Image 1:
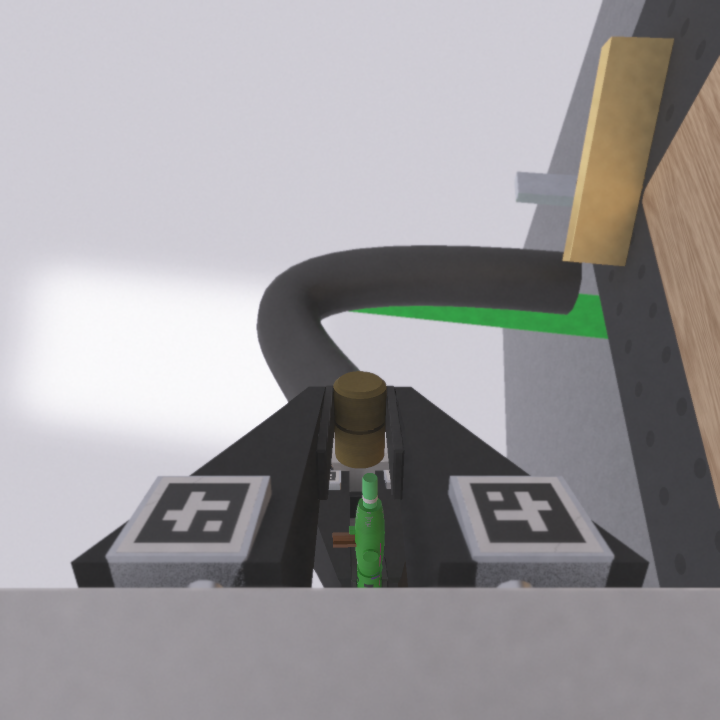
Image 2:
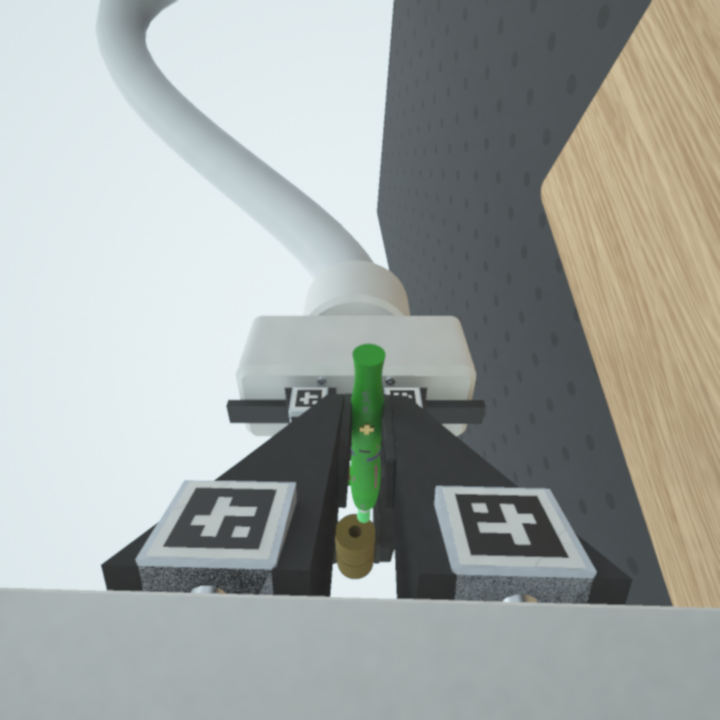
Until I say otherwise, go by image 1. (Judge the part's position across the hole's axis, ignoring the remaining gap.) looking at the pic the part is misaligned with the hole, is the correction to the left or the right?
to the left
